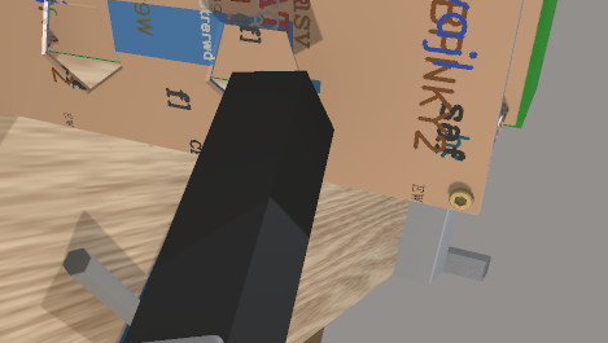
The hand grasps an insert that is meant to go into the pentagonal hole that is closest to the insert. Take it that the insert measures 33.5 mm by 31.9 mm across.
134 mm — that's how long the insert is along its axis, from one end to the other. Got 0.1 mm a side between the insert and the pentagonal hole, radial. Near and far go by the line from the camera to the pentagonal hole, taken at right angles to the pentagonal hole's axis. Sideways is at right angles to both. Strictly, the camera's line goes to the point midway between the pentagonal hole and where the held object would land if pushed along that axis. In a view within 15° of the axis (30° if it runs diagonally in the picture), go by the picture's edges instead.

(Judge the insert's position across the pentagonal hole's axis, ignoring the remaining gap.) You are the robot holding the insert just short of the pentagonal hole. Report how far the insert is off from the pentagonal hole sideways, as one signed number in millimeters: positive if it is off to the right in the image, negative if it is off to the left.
+12.4 mm
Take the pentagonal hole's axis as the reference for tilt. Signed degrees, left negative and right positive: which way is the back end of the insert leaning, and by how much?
+15°
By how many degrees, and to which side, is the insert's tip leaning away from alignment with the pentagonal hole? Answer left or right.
15 degrees, left
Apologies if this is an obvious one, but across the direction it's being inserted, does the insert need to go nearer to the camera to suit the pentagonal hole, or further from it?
further
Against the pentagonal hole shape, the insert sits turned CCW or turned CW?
CCW
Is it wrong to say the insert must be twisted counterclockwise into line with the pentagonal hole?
Yes
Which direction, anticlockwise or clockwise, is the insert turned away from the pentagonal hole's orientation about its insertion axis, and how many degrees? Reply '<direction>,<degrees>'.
anticlockwise,3
